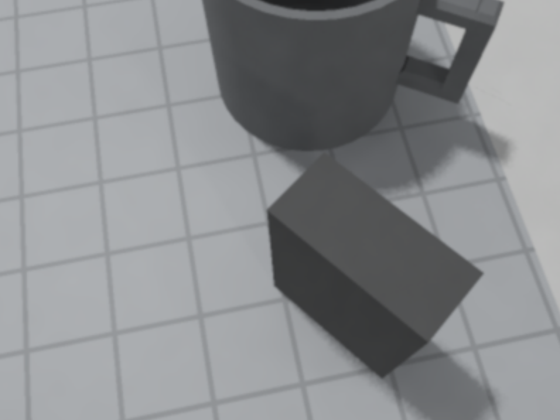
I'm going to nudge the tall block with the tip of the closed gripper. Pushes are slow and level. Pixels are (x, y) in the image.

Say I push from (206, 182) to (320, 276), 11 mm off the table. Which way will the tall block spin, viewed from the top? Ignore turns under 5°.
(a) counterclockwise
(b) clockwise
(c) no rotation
c
